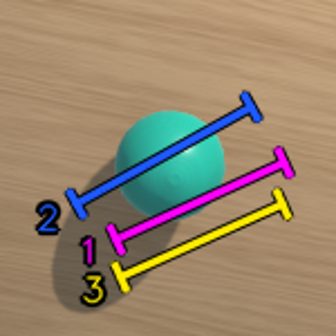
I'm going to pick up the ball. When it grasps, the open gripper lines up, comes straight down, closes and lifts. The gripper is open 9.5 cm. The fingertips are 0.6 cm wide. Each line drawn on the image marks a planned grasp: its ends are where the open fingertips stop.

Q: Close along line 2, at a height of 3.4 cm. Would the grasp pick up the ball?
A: Yes.
